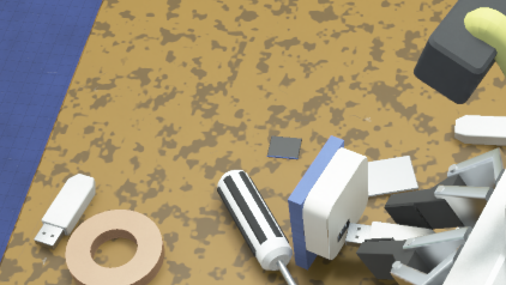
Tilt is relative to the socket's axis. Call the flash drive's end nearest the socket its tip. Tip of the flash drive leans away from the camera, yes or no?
No
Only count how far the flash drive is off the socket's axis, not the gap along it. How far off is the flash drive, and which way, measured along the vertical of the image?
1.0 mm toward the bottom
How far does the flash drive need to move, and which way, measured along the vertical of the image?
1.0 mm toward the top
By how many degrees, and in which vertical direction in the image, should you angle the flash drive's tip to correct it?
14.0° up
